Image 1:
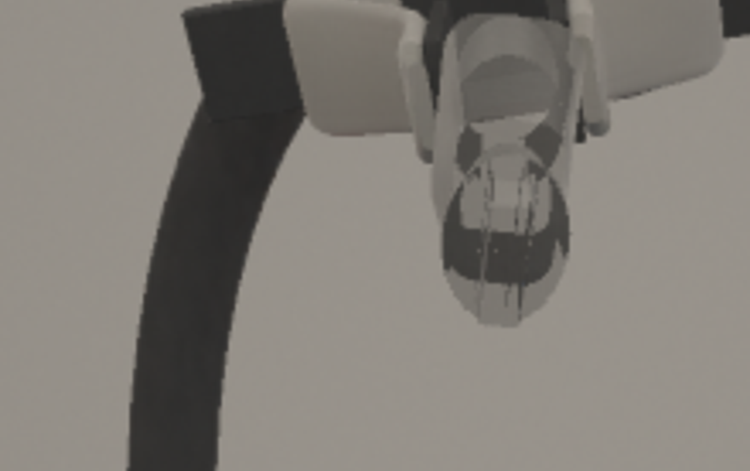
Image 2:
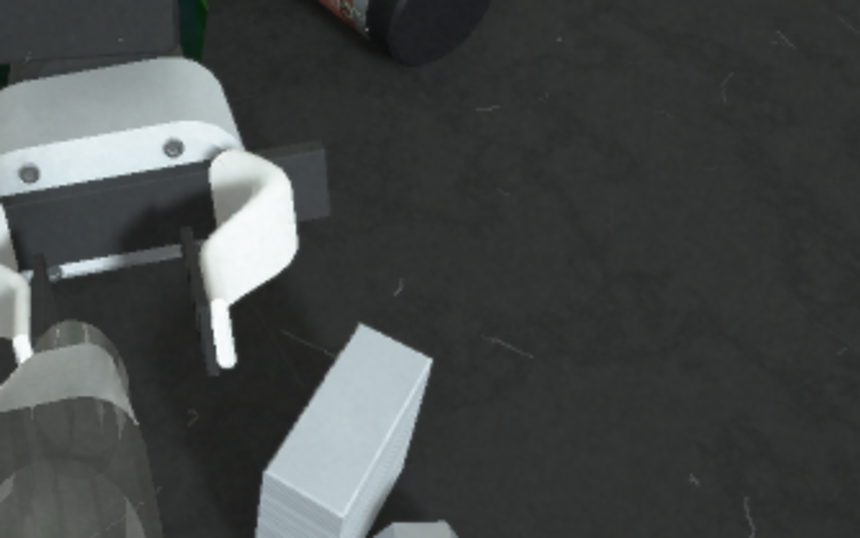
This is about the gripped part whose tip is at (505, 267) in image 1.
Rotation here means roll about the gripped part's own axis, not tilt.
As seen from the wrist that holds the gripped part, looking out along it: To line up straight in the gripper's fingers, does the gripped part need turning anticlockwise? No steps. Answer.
No
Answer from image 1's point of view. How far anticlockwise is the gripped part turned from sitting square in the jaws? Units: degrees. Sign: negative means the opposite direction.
-16.2
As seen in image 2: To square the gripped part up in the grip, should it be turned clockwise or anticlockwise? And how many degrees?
Clockwise, 16.2 degrees
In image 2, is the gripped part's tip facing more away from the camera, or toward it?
Away
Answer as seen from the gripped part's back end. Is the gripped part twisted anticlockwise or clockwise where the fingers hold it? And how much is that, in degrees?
Anticlockwise, 16.2 degrees
